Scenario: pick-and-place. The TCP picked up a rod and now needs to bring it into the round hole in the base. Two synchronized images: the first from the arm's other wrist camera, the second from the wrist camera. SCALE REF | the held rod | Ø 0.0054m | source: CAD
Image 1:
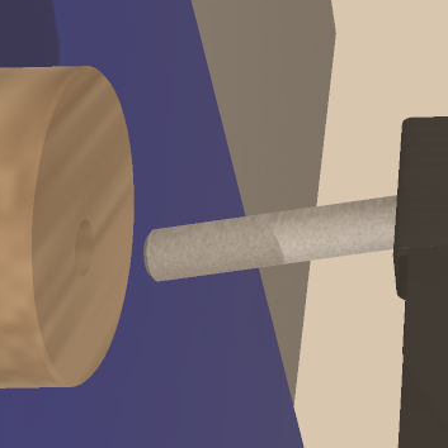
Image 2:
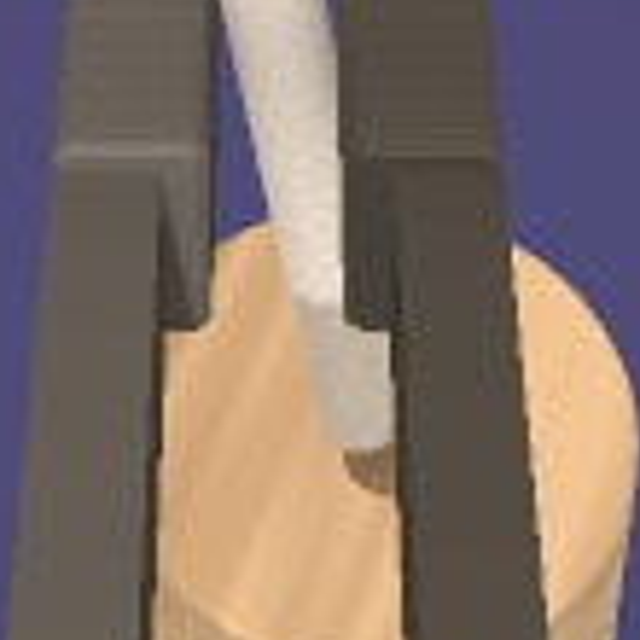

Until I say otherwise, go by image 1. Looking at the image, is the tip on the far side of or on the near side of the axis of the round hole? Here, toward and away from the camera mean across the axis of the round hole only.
near side
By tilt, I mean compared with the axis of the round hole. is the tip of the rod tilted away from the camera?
yes
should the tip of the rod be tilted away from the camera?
no
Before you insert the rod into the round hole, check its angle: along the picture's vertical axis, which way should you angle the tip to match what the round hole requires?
Up
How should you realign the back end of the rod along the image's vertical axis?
Tilt it down
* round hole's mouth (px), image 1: [84, 247]
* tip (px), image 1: [151, 255]
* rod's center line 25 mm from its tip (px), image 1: [383, 223]
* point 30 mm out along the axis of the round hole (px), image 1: [361, 242]
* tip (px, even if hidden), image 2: [364, 417]
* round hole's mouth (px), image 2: [390, 453]
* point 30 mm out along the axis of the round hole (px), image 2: [404, 141]
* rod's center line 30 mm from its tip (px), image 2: [290, 80]
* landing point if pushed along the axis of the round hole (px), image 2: [362, 496]
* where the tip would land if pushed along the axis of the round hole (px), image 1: [73, 257]
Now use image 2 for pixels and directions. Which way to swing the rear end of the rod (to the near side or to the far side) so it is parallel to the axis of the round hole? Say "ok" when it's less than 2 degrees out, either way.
ok
